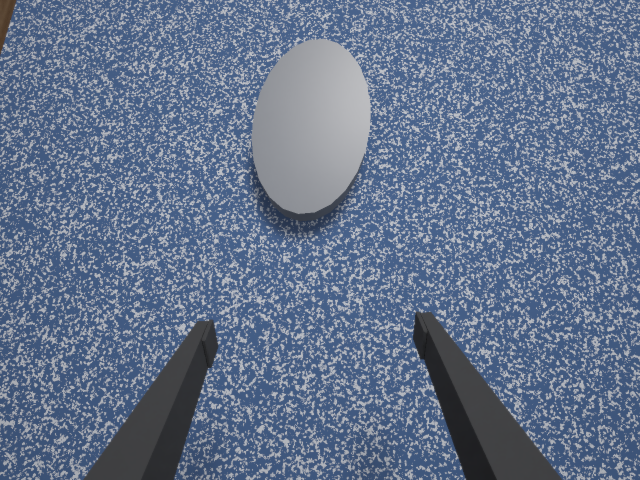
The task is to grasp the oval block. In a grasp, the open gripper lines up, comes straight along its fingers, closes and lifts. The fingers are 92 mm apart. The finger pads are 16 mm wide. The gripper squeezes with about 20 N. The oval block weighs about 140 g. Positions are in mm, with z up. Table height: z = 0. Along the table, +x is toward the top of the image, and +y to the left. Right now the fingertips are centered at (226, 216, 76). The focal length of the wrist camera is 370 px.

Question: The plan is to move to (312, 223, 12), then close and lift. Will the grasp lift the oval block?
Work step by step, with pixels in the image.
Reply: Open fingertips: (240, 202) and (374, 197)
Their height above the table: 12 mm
Way in: clear.
The fingers overlap it by 11 mm from their tips.
They meet a corner or a slope.
That's too steep for friction to hold.
Answer: No.
